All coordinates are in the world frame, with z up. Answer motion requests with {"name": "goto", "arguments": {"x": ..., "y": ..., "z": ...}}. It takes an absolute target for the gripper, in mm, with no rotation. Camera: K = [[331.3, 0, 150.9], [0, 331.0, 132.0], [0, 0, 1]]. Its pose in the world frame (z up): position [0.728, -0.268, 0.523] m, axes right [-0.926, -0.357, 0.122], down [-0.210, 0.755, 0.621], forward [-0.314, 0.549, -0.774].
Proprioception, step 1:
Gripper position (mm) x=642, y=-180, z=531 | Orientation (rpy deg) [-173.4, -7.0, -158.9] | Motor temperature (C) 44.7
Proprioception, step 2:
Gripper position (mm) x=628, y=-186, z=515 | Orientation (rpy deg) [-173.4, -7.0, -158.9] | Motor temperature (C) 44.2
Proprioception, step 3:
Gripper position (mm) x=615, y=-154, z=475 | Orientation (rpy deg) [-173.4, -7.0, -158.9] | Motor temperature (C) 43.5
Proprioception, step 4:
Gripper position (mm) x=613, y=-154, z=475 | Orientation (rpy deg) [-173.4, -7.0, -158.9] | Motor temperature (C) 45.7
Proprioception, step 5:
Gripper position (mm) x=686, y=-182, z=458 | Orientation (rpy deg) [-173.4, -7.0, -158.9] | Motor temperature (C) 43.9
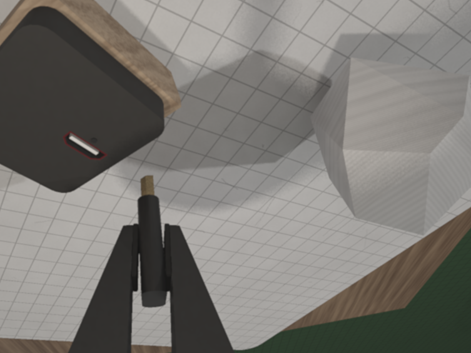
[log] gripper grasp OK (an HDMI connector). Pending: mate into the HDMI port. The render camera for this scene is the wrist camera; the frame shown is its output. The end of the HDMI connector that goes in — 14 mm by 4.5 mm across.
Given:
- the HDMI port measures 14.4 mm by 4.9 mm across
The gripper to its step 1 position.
{"name": "goto", "arguments": {"x": 642, "y": -180, "z": 531}}
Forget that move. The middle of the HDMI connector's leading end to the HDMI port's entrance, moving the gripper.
{"name": "goto", "arguments": {"x": 712, "y": -193, "z": 457}}
